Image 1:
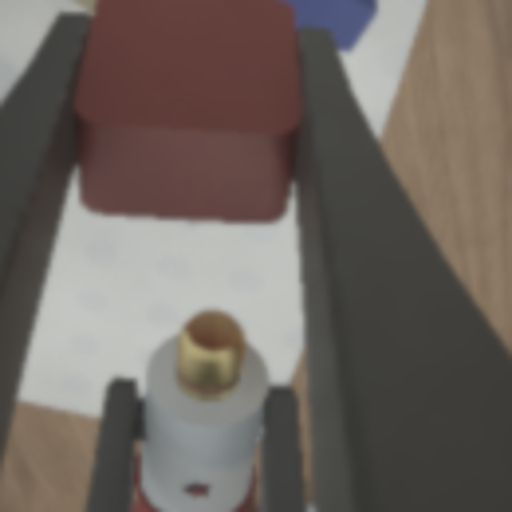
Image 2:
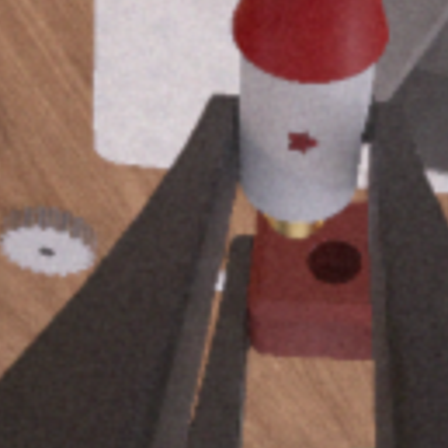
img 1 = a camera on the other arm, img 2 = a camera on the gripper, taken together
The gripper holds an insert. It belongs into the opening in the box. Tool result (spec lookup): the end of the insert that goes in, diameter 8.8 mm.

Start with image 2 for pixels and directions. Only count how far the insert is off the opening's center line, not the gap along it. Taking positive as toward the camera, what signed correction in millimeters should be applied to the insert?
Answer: -7 mm
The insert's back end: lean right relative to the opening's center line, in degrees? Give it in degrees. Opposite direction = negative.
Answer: 1
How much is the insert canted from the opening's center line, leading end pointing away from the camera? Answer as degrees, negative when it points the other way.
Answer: -1
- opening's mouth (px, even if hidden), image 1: (167,168)
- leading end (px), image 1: (213,330)
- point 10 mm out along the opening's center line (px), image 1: (165,225)
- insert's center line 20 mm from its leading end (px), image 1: (203,412)
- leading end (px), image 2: (295,218)
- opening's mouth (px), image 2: (334,261)
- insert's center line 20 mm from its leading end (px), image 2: (301,130)
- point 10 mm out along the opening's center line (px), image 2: (337,227)
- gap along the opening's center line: 22 mm
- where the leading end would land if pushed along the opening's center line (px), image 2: (292,294)
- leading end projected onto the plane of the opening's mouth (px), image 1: (222,213)
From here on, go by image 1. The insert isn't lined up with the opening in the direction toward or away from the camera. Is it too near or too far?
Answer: Too near
